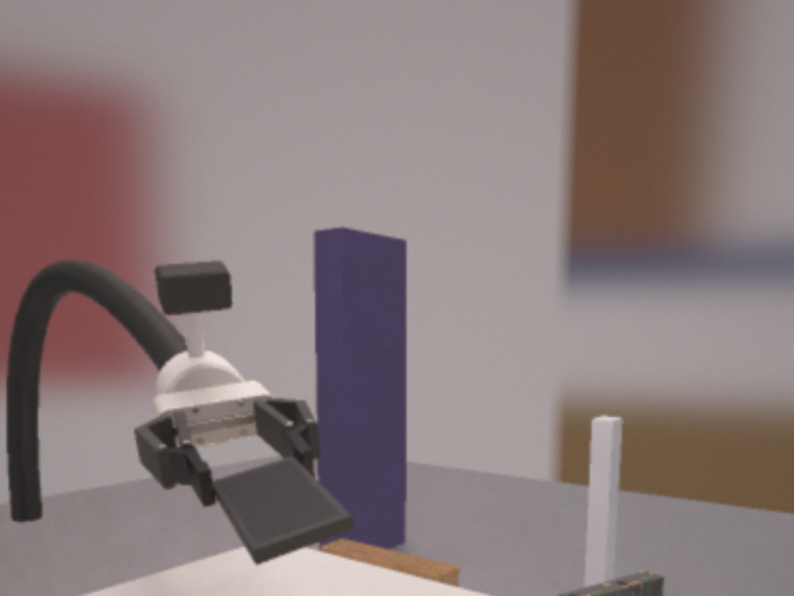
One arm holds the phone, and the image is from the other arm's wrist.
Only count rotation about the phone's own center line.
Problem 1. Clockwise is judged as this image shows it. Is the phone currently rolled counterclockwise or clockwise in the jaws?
counterclockwise
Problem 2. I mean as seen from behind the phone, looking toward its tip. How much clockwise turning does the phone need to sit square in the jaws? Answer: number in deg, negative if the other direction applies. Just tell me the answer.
-6
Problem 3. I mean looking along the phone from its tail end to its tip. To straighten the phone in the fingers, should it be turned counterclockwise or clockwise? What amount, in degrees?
counterclockwise, 6 deg
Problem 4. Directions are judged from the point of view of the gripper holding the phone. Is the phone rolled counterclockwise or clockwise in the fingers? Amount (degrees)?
clockwise, 6 deg
